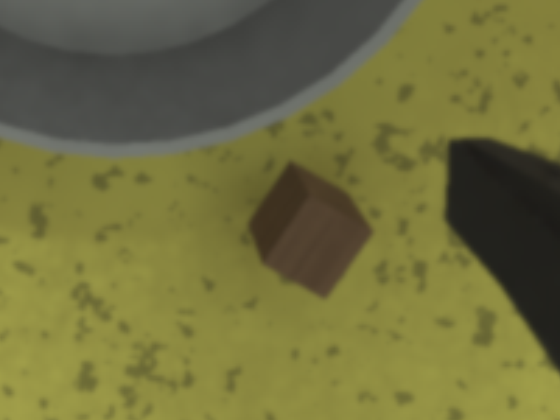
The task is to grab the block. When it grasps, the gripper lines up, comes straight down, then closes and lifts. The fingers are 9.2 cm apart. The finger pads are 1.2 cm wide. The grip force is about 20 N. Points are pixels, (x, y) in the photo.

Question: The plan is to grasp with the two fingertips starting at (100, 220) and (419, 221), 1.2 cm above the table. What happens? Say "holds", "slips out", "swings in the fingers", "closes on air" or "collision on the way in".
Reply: holds
